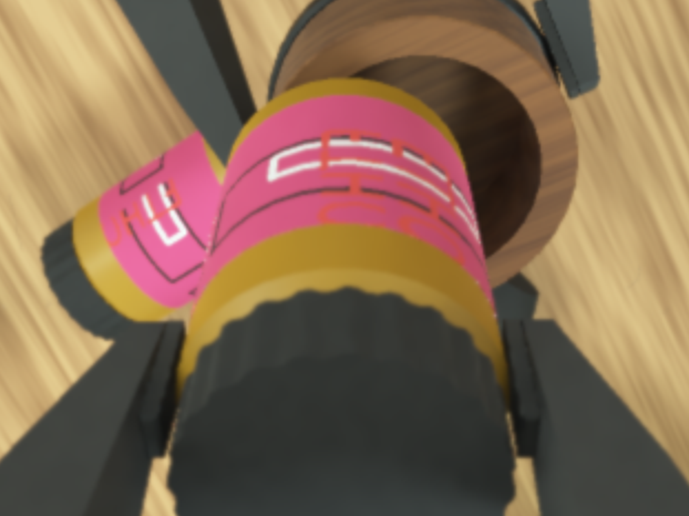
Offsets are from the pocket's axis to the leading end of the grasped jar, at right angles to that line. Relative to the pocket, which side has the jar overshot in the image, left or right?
Left
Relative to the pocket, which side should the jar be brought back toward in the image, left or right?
Right
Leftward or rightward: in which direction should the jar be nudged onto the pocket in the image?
Rightward
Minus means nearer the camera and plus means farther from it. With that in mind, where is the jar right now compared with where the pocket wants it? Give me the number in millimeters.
+0.9 mm
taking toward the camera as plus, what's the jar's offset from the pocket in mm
-0.9 mm
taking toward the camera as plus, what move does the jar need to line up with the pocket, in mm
+0.9 mm
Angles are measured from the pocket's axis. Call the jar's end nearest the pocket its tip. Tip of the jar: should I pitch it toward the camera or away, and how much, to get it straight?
Away, 3°
